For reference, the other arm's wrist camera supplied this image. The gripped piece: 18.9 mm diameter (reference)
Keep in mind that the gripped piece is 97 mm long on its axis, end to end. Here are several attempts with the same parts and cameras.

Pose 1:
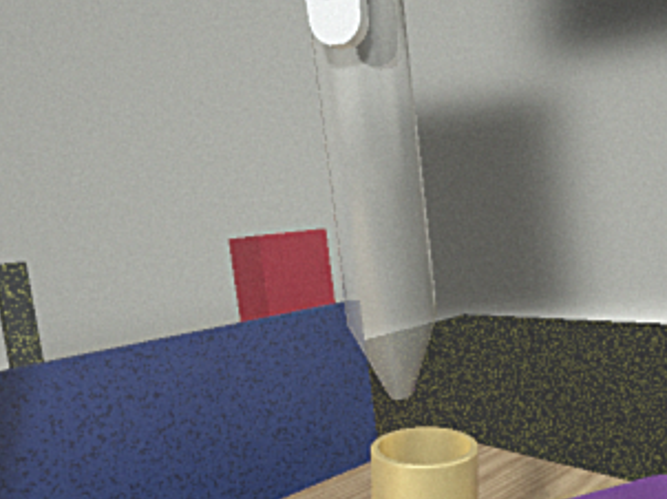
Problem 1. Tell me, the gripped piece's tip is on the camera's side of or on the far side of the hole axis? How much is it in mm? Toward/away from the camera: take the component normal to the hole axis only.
1.2 mm to the far side
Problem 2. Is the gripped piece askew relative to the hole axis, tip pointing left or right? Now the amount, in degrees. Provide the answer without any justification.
5° right
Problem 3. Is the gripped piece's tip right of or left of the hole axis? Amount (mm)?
4.8 mm left
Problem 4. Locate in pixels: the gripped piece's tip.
[401, 395]

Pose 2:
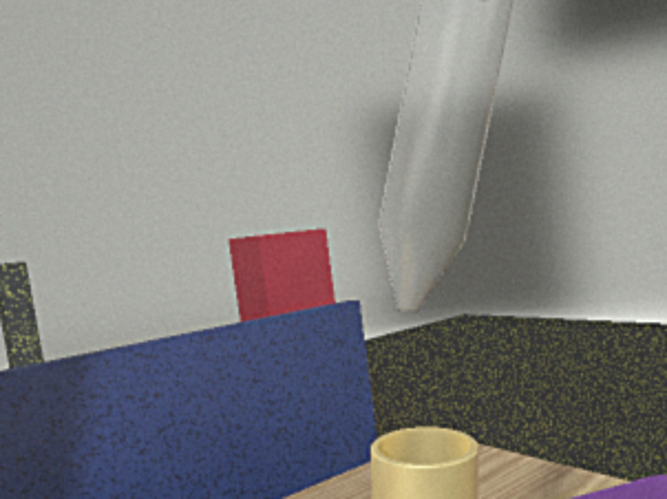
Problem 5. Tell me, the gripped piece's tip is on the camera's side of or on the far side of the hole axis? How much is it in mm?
5.1 mm to the far side
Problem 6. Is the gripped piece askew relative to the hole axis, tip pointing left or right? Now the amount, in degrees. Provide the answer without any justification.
12° left
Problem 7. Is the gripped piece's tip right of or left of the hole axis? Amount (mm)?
3.4 mm left
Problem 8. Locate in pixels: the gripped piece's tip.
[406, 310]

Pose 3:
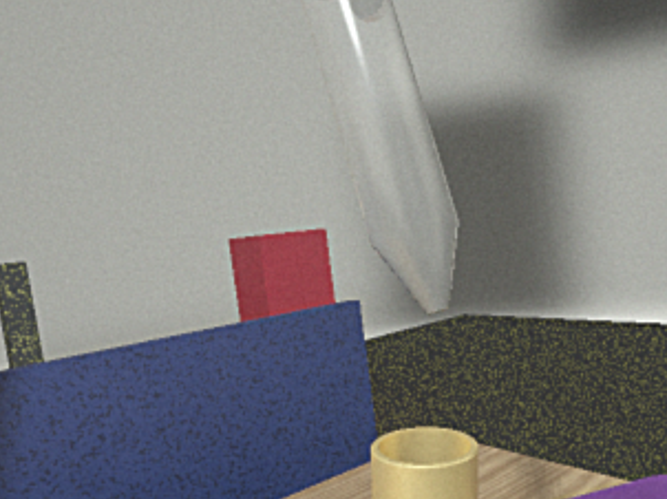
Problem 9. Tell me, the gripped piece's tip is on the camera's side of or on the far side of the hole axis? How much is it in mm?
1.1 mm to the camera's side
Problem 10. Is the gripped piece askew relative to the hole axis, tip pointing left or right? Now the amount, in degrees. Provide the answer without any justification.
16° right
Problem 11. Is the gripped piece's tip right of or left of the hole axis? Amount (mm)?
3.2 mm right
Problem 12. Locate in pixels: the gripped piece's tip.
[438, 311]

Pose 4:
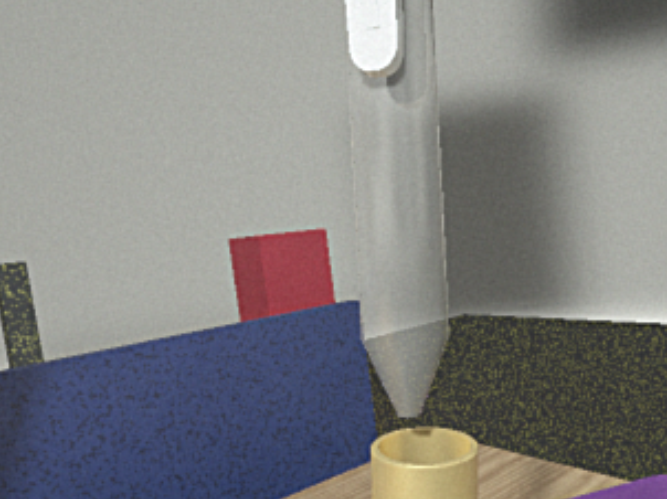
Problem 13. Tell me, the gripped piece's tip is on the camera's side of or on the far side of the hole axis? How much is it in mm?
0.9 mm to the far side
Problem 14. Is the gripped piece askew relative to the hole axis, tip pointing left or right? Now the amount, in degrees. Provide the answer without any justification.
2° right
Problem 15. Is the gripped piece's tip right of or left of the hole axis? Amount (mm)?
3.2 mm left
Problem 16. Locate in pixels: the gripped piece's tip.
[409, 415]

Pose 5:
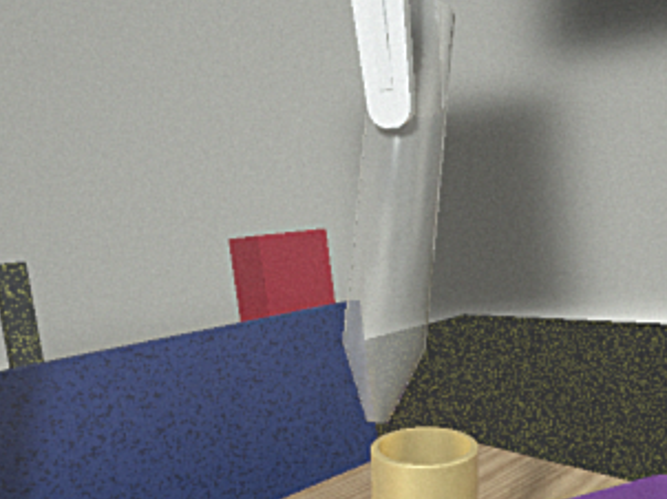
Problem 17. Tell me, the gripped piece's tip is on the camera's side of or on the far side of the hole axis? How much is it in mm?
7.9 mm to the far side
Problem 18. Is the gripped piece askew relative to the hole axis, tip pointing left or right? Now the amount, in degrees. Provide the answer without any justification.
6° left
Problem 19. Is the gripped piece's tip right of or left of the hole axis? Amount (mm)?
10.3 mm left
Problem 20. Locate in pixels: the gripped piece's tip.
[377, 421]
